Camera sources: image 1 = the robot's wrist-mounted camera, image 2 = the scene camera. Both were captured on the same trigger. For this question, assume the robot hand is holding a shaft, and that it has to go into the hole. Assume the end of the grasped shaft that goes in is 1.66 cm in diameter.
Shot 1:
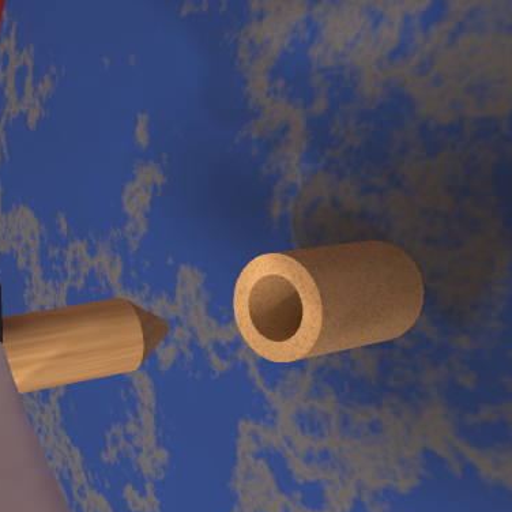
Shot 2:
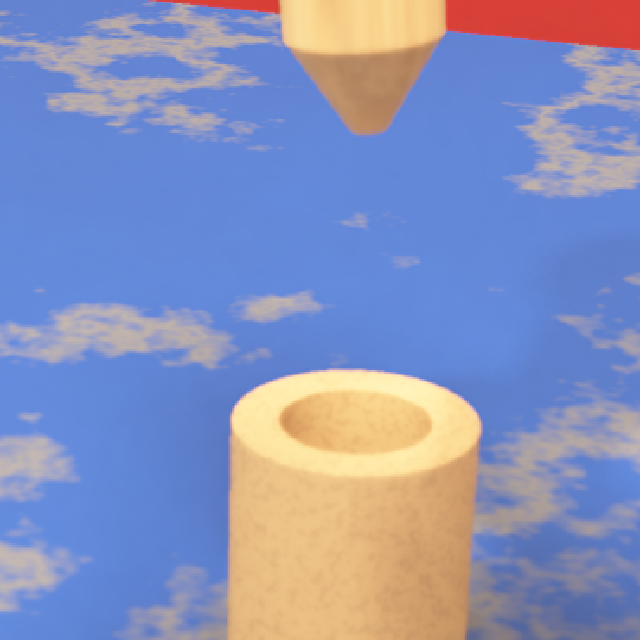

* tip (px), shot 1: (164, 327)
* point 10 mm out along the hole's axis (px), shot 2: (359, 337)
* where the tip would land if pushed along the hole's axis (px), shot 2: (356, 421)
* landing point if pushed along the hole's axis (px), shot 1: (274, 308)
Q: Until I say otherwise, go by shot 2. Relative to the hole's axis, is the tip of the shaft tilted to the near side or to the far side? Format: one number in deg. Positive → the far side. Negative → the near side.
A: -3.5
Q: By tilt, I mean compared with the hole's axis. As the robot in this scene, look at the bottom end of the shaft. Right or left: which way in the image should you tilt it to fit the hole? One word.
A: left
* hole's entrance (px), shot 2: (355, 421)
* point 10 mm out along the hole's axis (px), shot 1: (242, 313)
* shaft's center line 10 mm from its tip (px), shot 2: (364, 33)
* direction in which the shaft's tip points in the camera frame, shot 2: [0.07, 0.90, 0.44]
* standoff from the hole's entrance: 33.2 mm
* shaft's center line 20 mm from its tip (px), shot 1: (83, 341)
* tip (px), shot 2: (368, 130)
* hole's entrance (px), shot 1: (274, 308)
